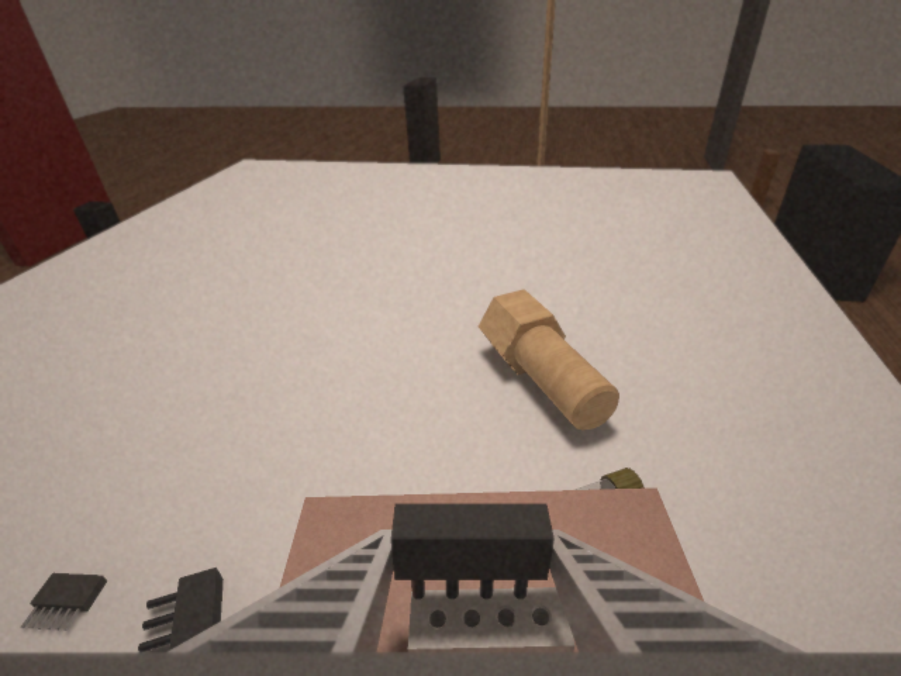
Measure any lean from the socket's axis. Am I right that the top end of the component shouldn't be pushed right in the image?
Yes
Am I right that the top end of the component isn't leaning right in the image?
No
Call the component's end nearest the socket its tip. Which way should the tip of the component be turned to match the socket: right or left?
Right
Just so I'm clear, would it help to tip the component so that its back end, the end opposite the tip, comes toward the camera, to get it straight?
Yes
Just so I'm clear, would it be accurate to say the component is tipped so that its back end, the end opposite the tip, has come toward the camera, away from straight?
No
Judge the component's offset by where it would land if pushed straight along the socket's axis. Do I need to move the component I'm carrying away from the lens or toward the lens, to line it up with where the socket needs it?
I need to move it toward the lens.
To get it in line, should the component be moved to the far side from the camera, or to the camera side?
To the camera side, 4.1 mm.
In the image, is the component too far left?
Yes
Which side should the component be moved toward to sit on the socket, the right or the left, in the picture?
right
